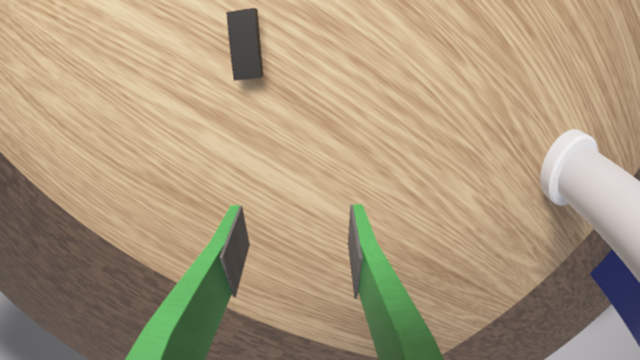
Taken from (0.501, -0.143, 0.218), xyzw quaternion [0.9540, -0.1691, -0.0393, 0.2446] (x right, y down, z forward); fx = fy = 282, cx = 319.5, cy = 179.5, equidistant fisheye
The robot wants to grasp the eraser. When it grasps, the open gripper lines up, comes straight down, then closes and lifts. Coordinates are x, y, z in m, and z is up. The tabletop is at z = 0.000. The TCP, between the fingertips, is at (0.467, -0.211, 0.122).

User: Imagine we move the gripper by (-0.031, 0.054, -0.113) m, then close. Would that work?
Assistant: Yes.
